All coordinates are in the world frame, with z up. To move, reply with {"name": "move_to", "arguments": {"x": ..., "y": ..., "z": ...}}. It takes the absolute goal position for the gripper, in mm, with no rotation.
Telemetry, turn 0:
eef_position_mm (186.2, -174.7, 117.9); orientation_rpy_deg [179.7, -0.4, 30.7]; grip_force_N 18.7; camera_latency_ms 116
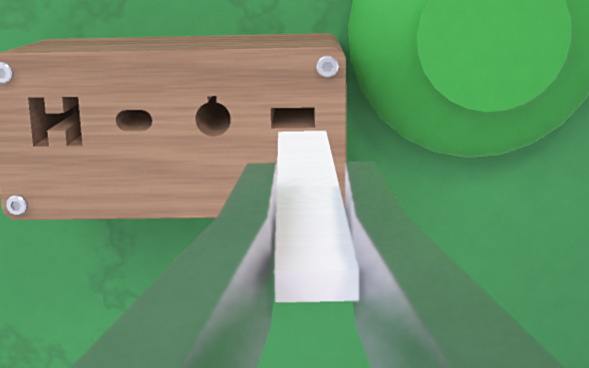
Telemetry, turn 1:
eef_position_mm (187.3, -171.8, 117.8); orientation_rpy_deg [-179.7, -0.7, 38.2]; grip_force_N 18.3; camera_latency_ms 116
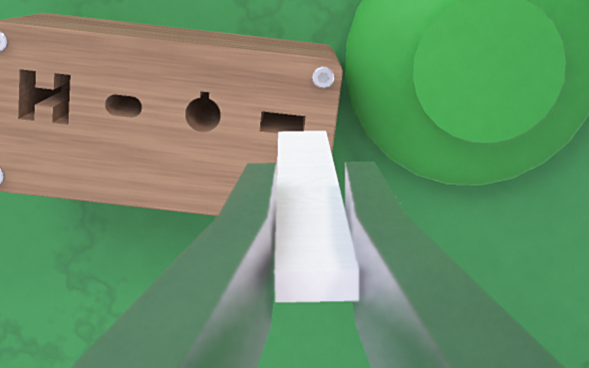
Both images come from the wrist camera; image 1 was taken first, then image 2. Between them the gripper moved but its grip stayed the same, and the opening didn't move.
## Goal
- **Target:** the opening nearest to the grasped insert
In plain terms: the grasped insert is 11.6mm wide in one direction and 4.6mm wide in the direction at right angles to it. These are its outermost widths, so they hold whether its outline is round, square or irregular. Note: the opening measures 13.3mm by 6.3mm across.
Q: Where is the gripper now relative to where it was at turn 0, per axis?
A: (1.1, 2.9, -0.1)
